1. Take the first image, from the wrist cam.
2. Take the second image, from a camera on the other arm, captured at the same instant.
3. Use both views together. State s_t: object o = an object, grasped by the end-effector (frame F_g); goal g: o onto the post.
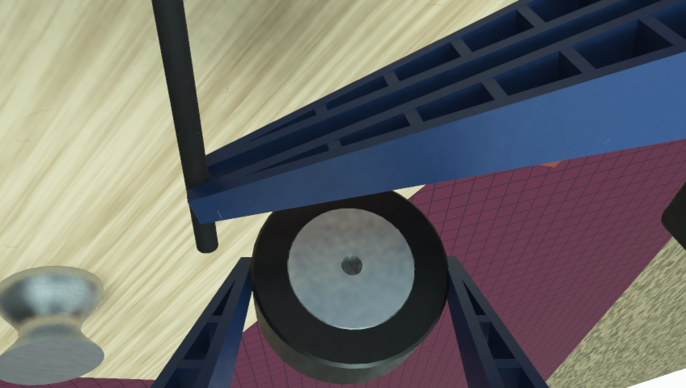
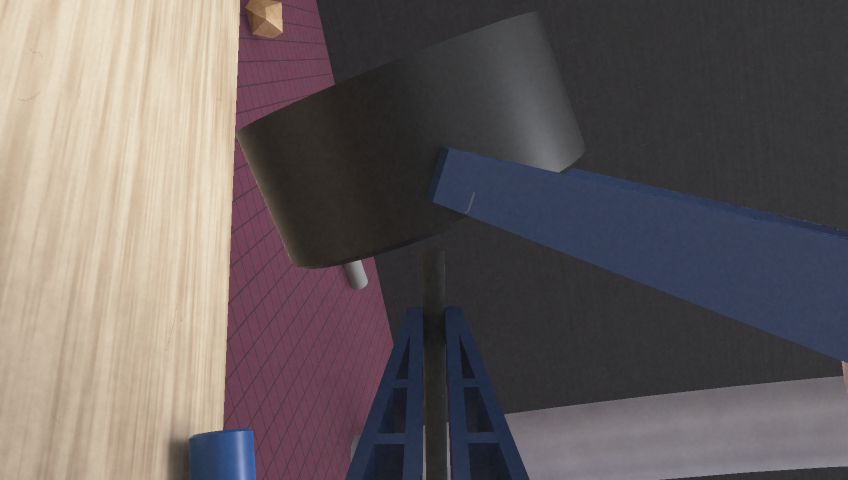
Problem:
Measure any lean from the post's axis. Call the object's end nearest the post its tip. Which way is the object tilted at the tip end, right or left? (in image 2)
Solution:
Right
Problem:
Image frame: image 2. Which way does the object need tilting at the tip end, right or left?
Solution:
Left
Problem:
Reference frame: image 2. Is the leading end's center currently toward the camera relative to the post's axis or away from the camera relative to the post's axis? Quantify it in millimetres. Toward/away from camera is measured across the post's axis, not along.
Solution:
toward, 32.7 mm
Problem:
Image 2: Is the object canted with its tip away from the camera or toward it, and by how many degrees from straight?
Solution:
Tip away from the camera, 1.7°
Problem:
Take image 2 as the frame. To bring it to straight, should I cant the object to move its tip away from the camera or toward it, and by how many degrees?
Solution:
Tip toward the camera, 1.7°
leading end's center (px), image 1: [351, 265]
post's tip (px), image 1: [207, 245]
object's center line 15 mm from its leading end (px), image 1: [345, 285]
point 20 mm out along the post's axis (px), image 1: [216, 302]
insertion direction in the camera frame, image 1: [0.05, -0.74, -0.67]
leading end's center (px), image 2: [437, 206]
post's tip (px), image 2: [433, 250]
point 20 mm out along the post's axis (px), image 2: [431, 151]
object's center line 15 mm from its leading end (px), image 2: [402, 115]
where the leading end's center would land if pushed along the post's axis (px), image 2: [439, 286]
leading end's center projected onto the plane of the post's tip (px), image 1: [355, 227]
